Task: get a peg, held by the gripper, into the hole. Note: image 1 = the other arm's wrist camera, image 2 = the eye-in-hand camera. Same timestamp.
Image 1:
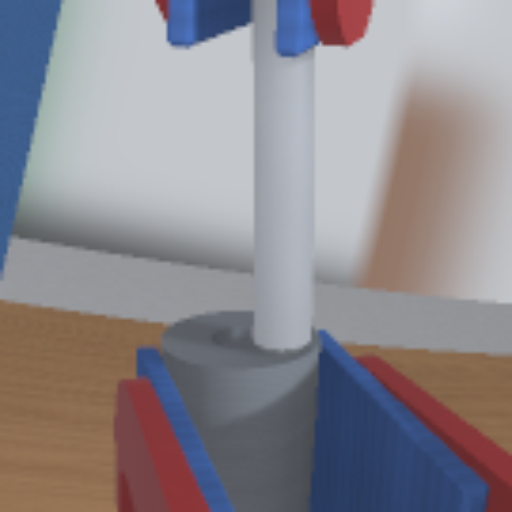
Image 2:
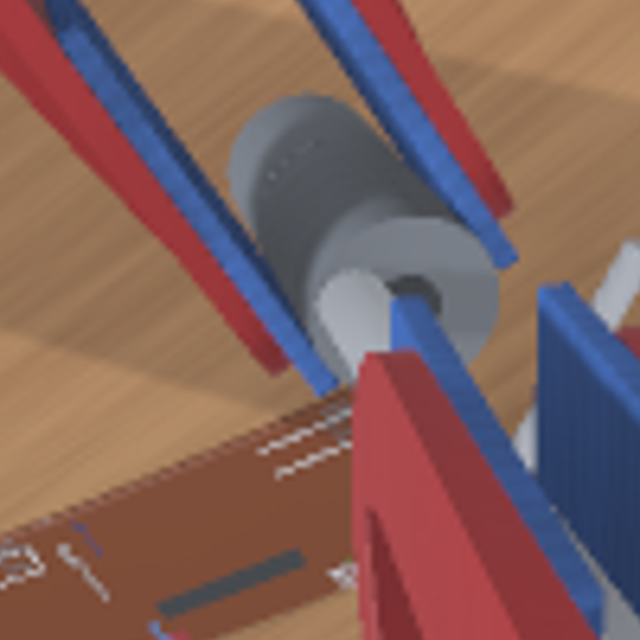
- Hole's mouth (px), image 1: [240, 337]
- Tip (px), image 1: [281, 345]
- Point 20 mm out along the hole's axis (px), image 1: [241, 118]
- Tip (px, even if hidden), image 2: [350, 299]
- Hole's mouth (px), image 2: [406, 308]
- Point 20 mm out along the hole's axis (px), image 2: [492, 425]
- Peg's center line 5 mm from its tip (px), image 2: [367, 324]
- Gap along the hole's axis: 0.0002 m
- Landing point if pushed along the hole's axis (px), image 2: [349, 298]
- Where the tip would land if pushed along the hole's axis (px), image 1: [281, 347]
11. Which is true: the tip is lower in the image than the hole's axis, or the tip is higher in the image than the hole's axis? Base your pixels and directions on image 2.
Higher
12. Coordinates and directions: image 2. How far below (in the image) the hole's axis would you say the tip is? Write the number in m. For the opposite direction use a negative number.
-0.0011
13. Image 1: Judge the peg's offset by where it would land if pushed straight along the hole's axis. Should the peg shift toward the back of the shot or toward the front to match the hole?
Toward the back
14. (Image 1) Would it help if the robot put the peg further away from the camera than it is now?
Yes
